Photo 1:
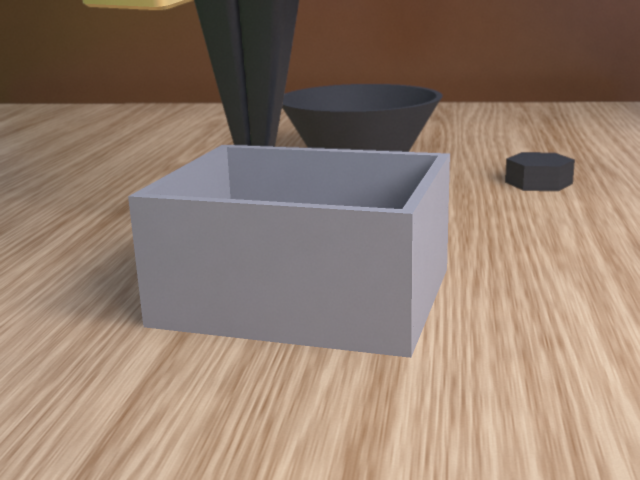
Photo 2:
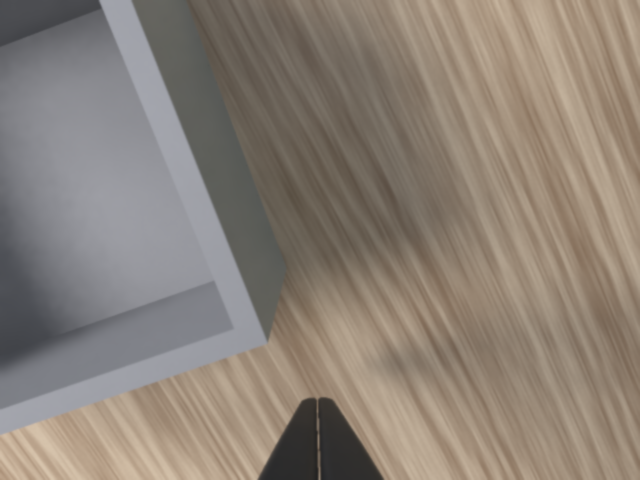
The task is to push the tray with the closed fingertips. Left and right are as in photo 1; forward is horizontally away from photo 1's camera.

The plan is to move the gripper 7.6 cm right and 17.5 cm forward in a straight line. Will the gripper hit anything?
Yes.
